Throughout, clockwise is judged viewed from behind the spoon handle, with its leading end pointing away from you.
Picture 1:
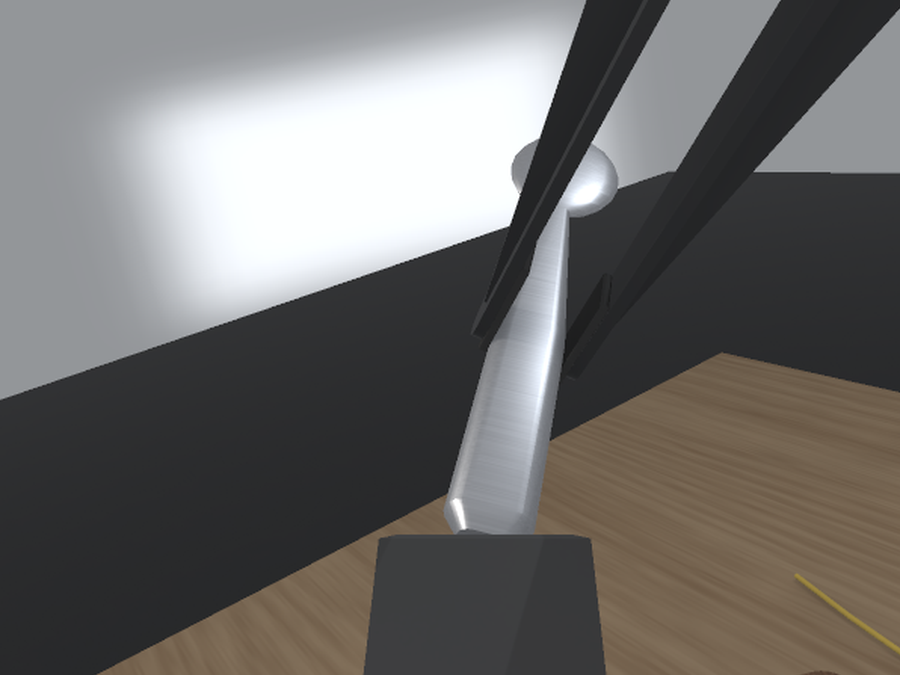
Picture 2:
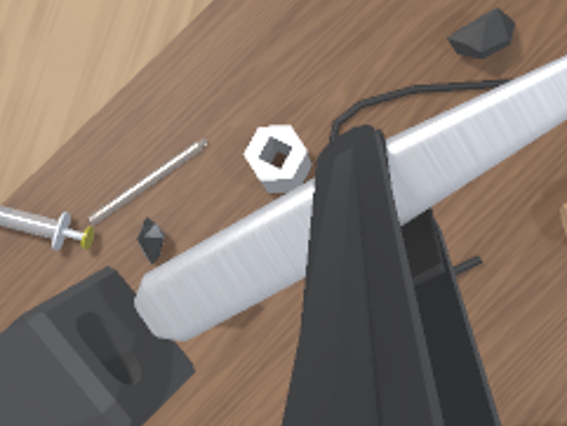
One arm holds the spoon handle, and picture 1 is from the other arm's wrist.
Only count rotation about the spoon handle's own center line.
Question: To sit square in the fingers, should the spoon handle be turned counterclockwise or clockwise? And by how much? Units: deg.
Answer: Counterclockwise, 14°
